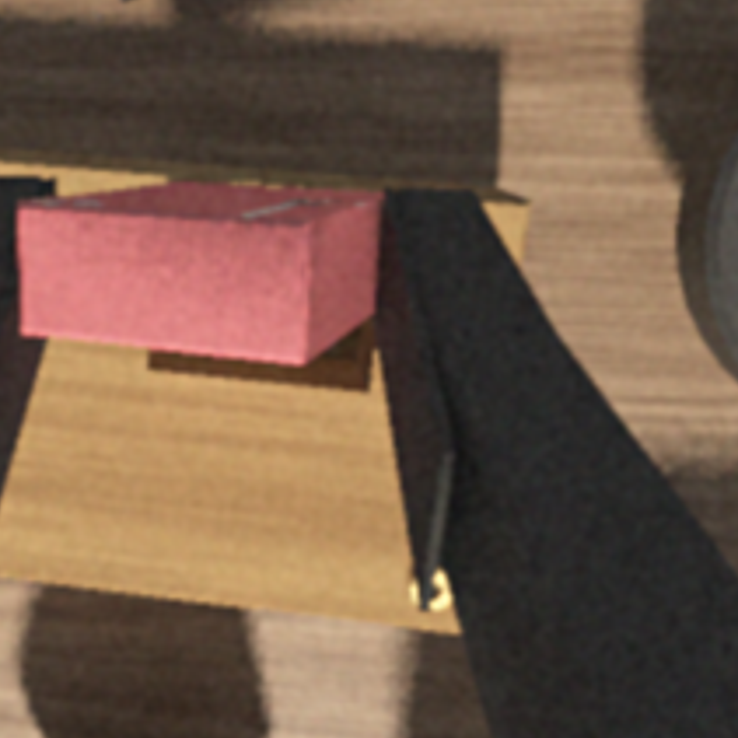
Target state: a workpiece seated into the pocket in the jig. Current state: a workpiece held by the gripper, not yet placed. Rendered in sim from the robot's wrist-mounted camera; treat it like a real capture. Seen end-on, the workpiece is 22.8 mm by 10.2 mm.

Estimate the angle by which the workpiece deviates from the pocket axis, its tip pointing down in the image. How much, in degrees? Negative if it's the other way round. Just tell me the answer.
+1

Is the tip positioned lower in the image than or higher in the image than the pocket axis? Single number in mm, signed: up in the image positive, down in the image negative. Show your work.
Tip at (281, 237), pocket at (262, 328)
Gap along the axis ≈ 10.4 mm
Pushed straight in, it lands at (278, 226)
Its miss has a component of 102.8 px up in the image
Scale that way ≈ 9.02 px/mm
Offset = 102.8 / 9.02 = 11.4 mm
Final answer: +11.4

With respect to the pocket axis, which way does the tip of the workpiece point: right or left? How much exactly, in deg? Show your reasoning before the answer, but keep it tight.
Tip at (281, 237)
30 mm back along its center line: (185, 269)
If it were straight, that would be at (295, 282)
The difference has a component of 110.0 px left
At about 12.98 px/mm, that's 110.0 / 12.98 = 8.5 mm
Its rear end leans asin(8.5 / 30) = 16° that way, so its tip points right
Final answer: 16° right

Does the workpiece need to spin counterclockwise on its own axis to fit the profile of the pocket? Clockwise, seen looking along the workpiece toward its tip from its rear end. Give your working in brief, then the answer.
Across its tip, its midline runs from (279, 282) to (284, 191)
Matched to the pocket, that would run from (277, 282) to (286, 191)
So it's rolled about 3° counterclockwise
Final answer: No

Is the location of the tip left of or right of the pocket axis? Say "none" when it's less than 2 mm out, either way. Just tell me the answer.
none

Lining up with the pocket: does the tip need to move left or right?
Left

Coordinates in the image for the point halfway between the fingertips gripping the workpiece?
(215, 245)

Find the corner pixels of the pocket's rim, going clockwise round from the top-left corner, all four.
(155, 264), (382, 285), (370, 393), (146, 370)

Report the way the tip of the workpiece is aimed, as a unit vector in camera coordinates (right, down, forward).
[0.41, -0.12, 0.90]

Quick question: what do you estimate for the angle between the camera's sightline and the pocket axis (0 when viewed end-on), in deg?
11
